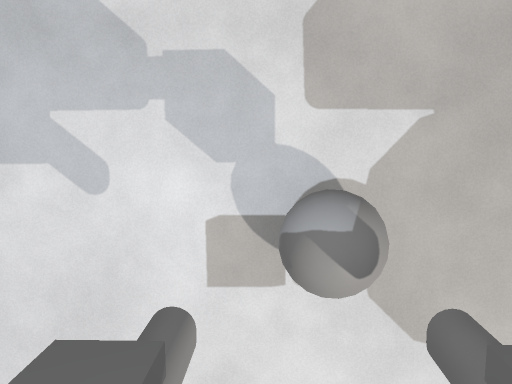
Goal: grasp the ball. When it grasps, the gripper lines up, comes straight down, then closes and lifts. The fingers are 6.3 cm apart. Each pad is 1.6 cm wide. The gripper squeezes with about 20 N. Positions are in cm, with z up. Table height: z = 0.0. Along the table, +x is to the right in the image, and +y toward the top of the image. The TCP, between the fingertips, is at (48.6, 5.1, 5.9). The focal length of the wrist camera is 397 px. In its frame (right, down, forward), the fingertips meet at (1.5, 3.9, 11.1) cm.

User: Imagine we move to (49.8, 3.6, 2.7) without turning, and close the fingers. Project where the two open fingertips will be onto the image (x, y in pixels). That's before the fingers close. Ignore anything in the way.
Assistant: (247, 325) and (421, 327)

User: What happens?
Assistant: The fingers miss it, and close on air.

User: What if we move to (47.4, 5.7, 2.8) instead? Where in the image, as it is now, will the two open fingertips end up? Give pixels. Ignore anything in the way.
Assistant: (180, 273) and (357, 273)

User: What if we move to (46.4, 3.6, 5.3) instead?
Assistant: (130, 365) and (338, 368)

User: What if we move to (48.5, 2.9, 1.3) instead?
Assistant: (217, 325) and (374, 326)

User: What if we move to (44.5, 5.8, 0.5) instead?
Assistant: (123, 249) and (274, 250)

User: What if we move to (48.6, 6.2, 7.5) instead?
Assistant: (184, 316) and (451, 318)

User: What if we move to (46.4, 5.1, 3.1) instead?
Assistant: (152, 291) and (330, 292)
